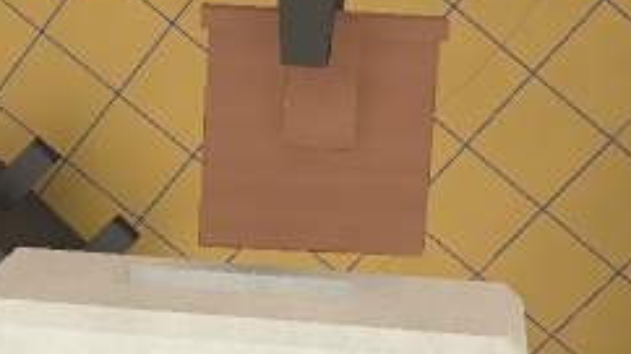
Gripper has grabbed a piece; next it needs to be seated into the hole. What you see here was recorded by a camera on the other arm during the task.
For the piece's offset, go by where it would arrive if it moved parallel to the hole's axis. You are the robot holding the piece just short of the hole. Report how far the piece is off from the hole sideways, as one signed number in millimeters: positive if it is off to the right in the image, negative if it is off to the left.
+7.7 mm

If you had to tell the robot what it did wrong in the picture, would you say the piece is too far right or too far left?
I'd say it's too far right.

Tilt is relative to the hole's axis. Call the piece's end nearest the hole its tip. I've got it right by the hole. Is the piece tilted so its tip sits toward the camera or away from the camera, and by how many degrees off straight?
Tip toward the camera, 4°

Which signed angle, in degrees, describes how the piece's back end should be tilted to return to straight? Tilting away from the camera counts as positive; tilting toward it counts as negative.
-4°

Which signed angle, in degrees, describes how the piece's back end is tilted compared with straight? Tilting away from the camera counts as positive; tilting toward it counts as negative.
+4°

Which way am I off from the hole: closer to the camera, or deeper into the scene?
Deeper into the scene.

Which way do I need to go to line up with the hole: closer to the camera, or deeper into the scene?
Closer to the camera.

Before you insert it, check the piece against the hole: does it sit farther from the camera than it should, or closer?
Farther
